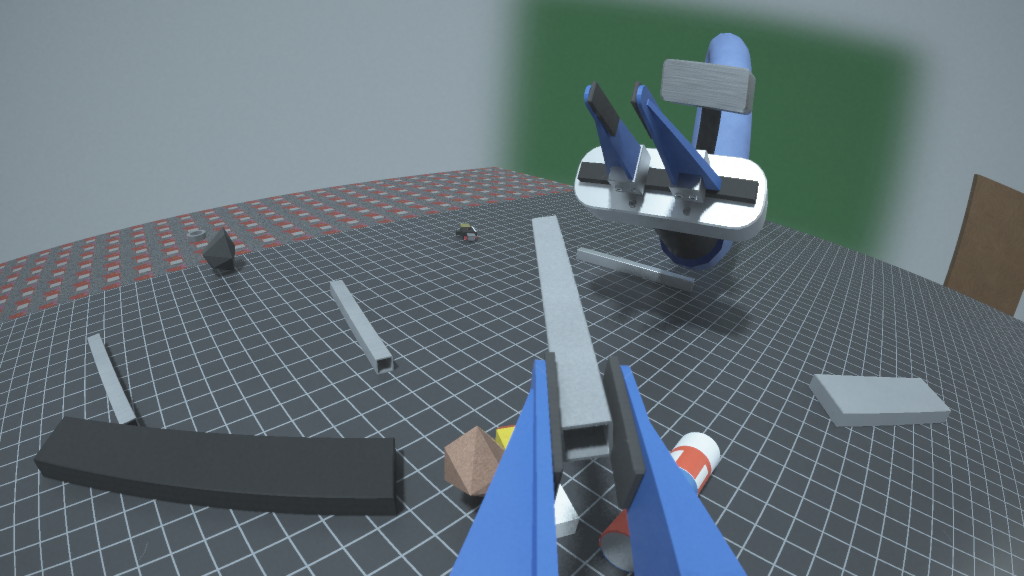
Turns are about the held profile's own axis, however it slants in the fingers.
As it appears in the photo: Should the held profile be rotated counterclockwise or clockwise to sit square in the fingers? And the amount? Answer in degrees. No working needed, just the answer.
clockwise, 13°
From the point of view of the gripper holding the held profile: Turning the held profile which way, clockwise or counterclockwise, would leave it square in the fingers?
clockwise
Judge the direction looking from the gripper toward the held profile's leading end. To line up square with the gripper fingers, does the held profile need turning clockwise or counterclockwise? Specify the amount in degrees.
clockwise, 13°
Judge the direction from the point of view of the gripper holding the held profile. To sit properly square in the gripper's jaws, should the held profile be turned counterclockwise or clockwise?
clockwise
